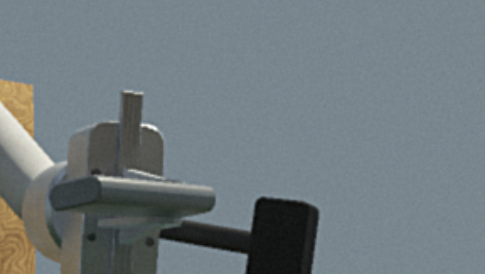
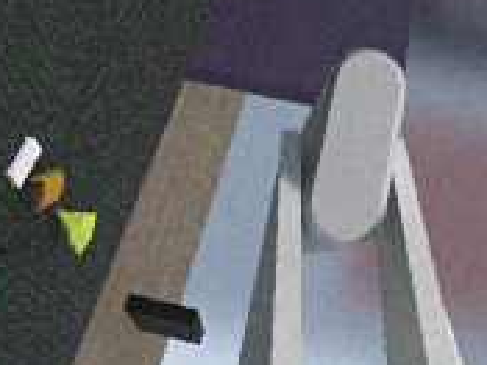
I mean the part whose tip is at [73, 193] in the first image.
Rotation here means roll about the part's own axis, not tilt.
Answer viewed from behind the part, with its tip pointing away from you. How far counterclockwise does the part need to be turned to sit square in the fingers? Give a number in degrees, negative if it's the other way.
10
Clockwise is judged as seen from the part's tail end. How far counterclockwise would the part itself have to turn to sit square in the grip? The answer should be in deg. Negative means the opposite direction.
10
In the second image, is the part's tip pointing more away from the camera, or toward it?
away
